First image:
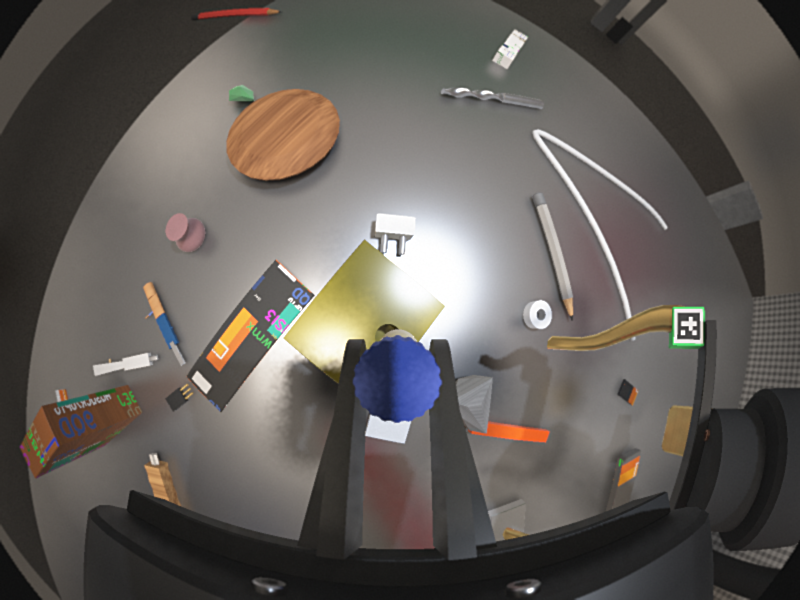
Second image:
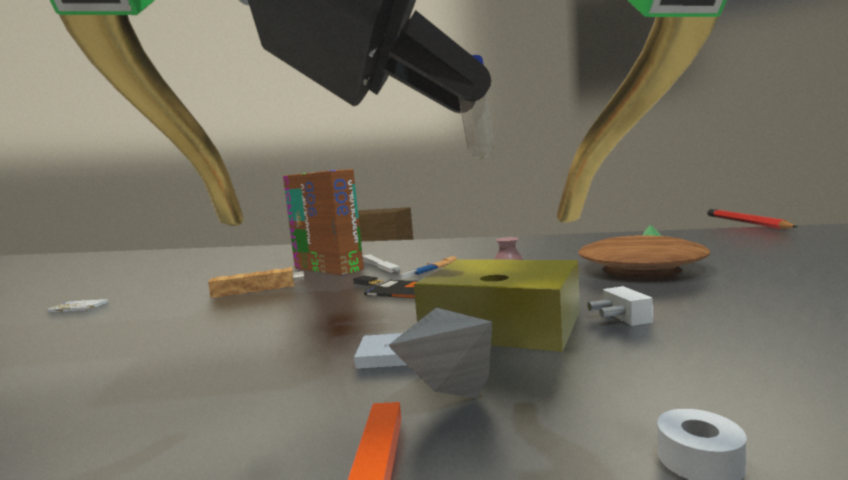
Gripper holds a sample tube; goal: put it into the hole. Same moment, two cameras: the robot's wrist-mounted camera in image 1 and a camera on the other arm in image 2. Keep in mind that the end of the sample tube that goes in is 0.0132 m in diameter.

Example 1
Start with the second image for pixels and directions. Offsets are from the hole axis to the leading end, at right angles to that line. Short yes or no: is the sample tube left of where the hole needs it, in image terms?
Yes
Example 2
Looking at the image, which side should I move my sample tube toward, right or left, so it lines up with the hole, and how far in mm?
Right, 1.8 mm
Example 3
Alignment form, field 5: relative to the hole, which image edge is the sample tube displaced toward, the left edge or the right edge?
Left edge
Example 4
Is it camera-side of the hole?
No.
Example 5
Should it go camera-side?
Yes.
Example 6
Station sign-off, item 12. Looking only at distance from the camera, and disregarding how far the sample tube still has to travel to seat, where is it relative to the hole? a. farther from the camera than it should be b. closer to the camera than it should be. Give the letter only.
a
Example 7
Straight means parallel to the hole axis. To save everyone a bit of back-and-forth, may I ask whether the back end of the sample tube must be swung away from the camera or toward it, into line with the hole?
Toward
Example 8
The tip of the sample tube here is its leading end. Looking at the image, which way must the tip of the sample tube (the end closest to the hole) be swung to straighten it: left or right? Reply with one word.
left
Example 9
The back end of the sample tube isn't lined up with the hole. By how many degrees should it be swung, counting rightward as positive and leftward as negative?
+6°
